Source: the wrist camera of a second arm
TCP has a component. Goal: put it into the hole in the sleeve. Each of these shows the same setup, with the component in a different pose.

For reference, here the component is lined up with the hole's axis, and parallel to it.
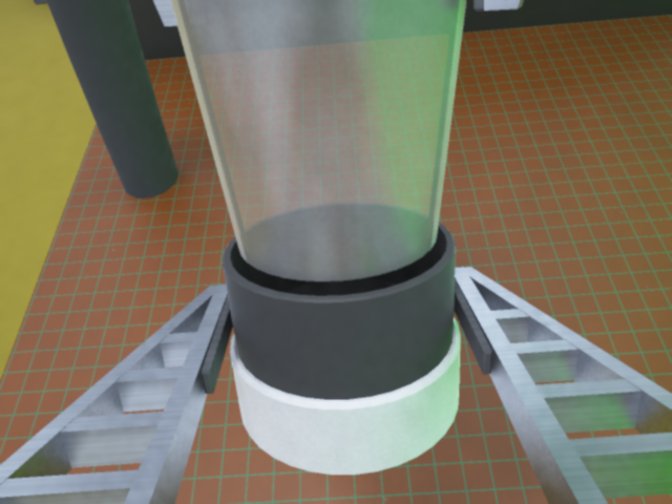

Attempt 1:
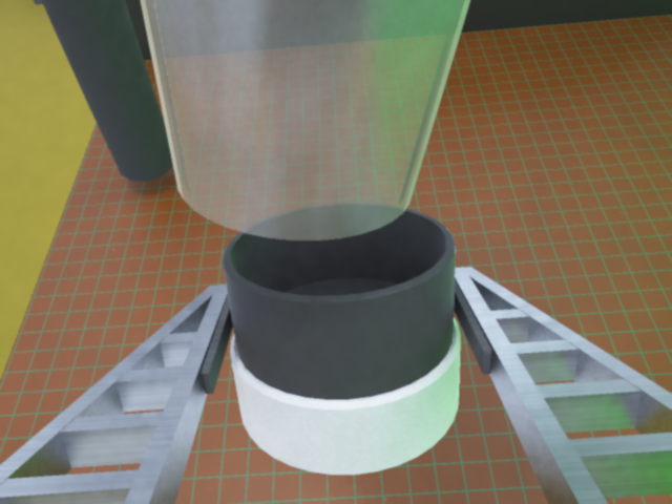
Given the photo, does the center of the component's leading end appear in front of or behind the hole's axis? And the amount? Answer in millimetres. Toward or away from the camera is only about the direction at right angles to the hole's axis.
in front, 11.5 mm
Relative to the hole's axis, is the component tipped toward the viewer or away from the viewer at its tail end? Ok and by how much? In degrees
toward, 9 degrees
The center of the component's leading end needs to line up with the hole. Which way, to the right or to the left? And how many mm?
right, 6.6 mm
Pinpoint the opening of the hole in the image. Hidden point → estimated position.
(337, 242)
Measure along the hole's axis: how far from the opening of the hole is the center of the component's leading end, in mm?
17.7 mm

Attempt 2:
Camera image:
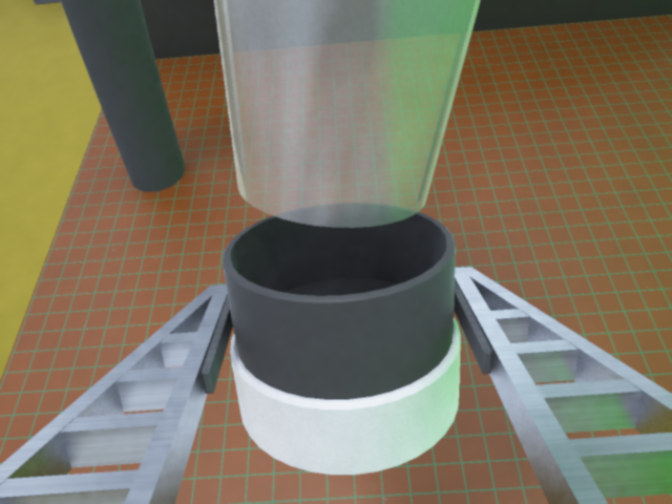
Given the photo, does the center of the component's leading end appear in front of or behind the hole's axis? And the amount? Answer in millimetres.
behind, 9.3 mm
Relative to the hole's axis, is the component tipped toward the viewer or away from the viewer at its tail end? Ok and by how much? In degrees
toward, 3 degrees
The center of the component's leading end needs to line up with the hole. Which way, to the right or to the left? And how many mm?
right, 0.2 mm
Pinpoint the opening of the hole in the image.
(337, 242)
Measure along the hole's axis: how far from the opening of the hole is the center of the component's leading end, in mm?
8.6 mm

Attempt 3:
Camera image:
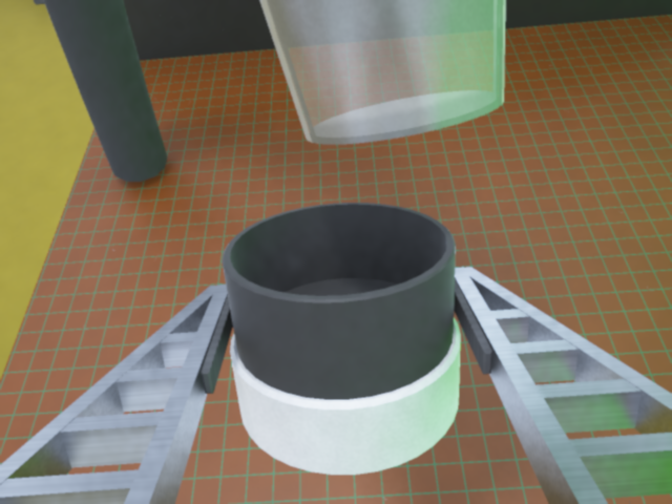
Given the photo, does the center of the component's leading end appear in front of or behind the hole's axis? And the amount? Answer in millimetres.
behind, 10.3 mm
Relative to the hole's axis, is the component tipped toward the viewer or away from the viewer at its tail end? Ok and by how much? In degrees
away, 3 degrees
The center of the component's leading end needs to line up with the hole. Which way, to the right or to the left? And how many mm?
left, 13.9 mm
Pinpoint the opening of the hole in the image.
(337, 242)
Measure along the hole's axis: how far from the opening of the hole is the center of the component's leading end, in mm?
22.2 mm

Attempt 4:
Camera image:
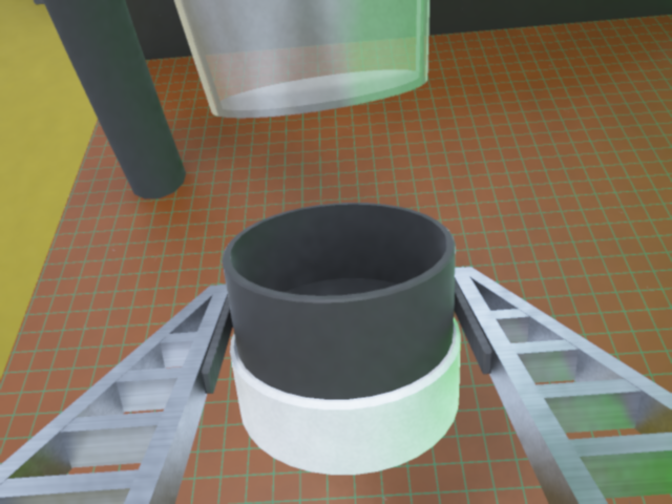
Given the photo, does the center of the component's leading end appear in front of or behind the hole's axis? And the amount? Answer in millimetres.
behind, 1.9 mm
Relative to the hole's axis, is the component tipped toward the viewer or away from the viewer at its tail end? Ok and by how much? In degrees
away, 2 degrees
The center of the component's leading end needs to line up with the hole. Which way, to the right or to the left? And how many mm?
right, 1.5 mm
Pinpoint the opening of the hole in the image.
(337, 242)
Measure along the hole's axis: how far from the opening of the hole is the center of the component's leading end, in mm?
29.3 mm

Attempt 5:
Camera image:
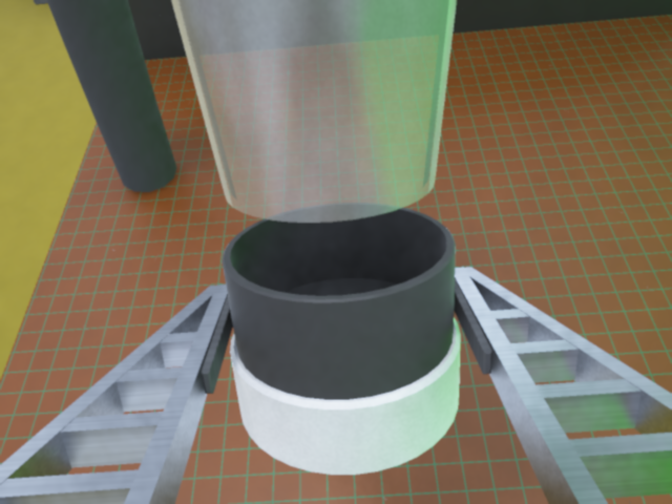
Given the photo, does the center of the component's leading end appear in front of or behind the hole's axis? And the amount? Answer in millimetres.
in front, 1.5 mm
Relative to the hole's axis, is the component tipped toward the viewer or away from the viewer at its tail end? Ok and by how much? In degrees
0 degrees
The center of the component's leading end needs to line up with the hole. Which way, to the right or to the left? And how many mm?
right, 0.8 mm
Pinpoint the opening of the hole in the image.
(337, 242)
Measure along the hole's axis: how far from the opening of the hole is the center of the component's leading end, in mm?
13.2 mm

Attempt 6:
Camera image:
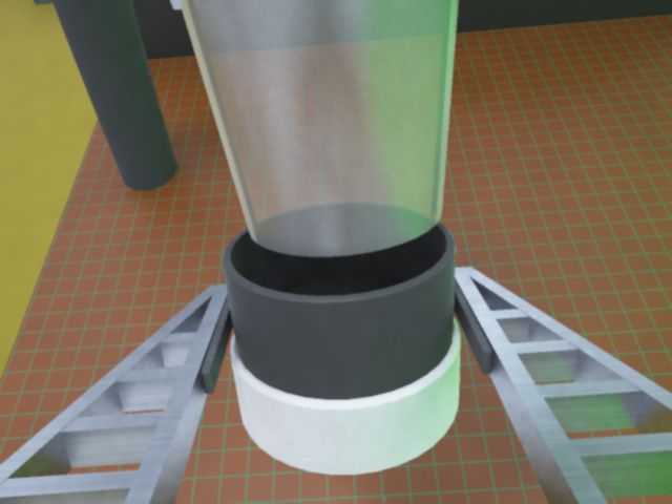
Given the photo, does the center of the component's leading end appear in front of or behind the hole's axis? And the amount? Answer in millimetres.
behind, 4.3 mm
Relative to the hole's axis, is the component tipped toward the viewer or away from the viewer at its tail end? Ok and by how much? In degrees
away, 1 degree
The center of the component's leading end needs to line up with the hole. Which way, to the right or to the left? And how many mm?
left, 1.7 mm
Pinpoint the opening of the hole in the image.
(337, 242)
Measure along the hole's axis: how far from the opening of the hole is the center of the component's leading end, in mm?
3.9 mm

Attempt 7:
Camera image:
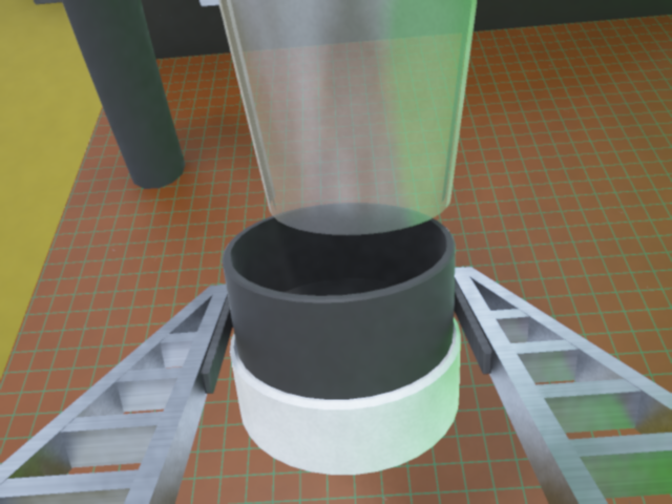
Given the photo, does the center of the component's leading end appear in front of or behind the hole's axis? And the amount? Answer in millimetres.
behind, 12.7 mm
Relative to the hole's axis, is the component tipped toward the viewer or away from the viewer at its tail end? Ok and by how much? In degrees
0 degrees
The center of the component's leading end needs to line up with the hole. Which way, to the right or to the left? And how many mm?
left, 5.0 mm
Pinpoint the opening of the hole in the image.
(337, 242)
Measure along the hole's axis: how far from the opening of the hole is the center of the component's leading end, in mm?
4.6 mm
